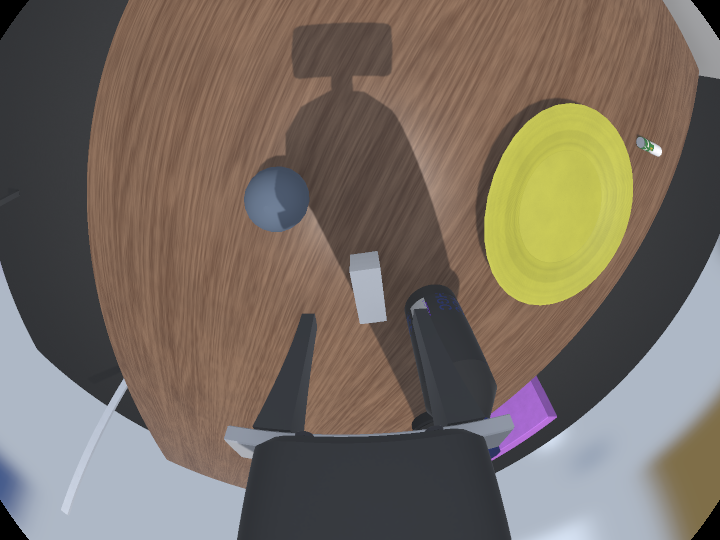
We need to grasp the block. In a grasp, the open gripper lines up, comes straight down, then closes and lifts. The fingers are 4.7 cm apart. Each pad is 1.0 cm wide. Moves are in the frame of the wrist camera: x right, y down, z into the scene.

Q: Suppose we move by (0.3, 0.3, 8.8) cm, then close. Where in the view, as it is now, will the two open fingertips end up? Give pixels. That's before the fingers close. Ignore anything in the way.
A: (337, 302) and (395, 300)

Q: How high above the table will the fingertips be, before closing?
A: 3.1 cm

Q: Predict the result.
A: The fingers miss it, and close on air.
